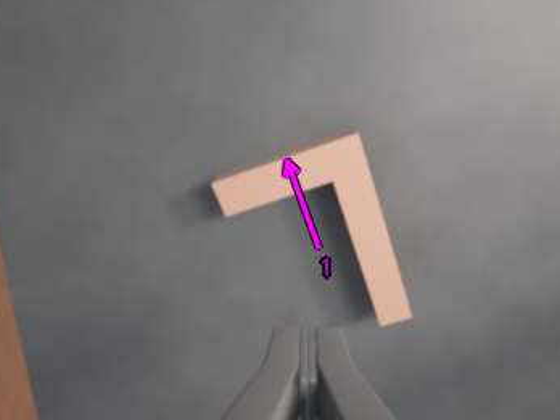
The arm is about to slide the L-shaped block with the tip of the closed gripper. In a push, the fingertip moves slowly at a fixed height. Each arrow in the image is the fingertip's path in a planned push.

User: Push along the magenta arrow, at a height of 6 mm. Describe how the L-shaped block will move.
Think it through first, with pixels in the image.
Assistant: The push goes from (318, 247) to (287, 161).
In the image, it goes mostly up.
The center of mass is at (336, 214).
The push's line passes left of the center of mass.
Pushing up, left of the center of mass, turns it clockwise.
Answer: It slides, and turns clockwise by about 15° (seen from above).
